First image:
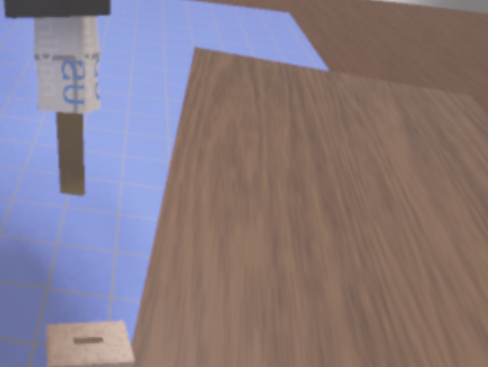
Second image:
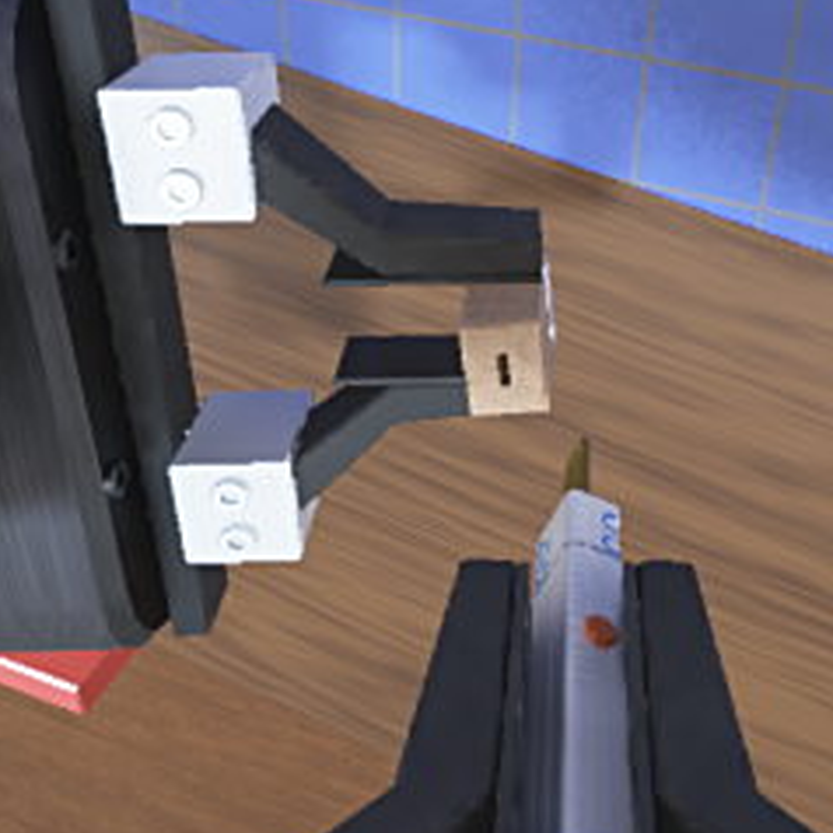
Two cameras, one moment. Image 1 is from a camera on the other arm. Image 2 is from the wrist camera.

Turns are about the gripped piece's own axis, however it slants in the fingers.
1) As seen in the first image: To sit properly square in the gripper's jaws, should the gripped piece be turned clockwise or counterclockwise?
Counterclockwise
